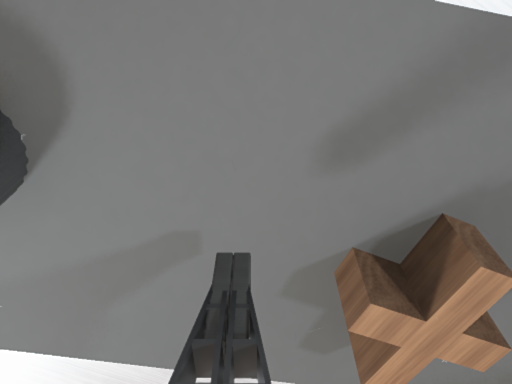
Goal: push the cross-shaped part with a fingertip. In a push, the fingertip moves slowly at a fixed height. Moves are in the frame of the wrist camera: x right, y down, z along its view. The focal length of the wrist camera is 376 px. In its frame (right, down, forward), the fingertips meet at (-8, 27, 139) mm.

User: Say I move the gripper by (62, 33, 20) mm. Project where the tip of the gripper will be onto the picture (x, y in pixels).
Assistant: (383, 334)

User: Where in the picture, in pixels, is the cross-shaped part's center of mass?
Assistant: (416, 308)

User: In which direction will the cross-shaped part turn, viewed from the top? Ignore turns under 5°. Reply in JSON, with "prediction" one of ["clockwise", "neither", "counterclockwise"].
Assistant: {"prediction": "counterclockwise"}

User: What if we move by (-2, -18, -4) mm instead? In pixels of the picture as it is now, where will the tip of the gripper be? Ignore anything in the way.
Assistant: (228, 215)

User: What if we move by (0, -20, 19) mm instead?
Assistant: (236, 209)
